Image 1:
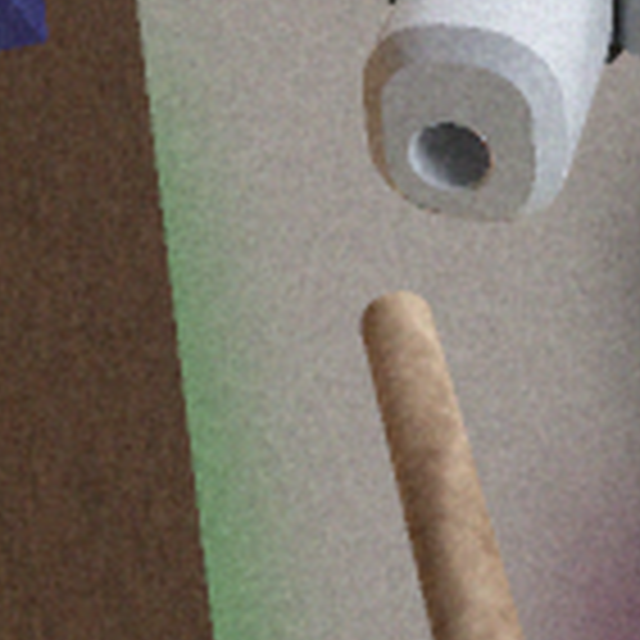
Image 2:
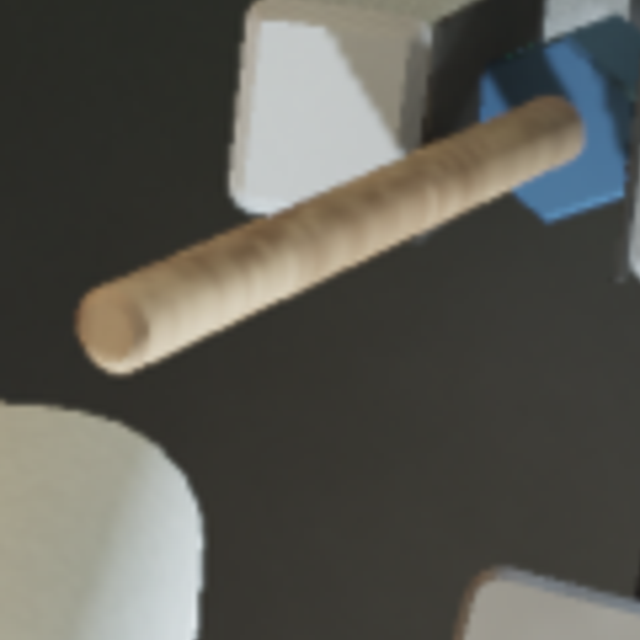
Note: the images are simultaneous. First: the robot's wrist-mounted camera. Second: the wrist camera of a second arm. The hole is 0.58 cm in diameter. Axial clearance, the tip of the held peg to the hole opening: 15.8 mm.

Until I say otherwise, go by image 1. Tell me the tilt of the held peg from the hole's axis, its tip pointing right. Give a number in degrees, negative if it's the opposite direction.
-19
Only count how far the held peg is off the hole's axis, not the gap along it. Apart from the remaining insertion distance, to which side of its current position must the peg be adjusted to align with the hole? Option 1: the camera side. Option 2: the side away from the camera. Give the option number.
1
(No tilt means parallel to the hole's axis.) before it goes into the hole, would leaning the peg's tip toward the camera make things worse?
no
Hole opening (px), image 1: [451, 157]
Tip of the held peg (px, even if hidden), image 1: [395, 316]
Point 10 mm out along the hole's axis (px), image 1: [416, 243]
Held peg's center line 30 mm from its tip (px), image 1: [468, 600]
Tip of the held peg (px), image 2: [106, 333]
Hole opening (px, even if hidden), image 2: [47, 510]
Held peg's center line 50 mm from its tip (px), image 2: [508, 149]
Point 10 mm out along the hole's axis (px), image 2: [86, 413]
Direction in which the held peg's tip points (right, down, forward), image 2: [-0.65, 0.18, -0.73]
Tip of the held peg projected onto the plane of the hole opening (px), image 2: [45, 480]
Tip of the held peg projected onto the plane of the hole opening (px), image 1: [450, 177]
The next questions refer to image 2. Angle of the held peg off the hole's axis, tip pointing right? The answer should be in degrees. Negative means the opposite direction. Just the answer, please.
-25
